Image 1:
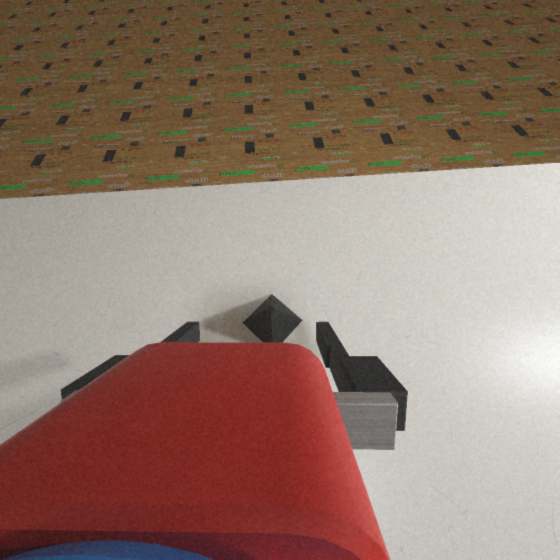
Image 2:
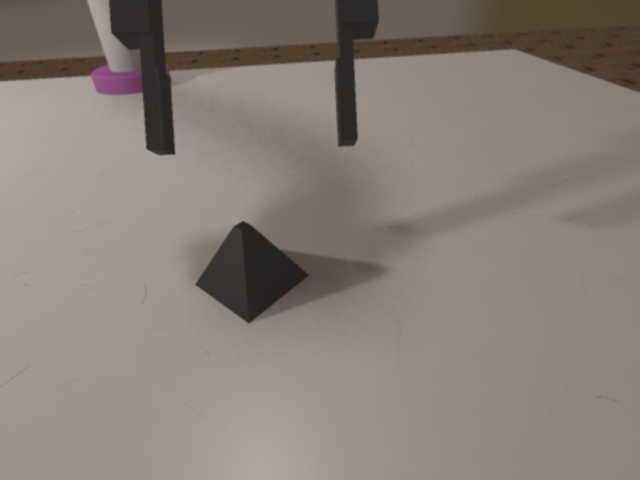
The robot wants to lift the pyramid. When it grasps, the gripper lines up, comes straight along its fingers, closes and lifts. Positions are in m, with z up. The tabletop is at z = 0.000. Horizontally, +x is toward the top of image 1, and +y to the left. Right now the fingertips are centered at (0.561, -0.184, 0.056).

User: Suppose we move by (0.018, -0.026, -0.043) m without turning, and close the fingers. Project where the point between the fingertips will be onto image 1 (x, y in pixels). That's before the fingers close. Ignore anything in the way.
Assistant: (294, 322)

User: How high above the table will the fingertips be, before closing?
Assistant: 0.013 m

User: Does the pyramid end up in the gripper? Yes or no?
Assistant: No
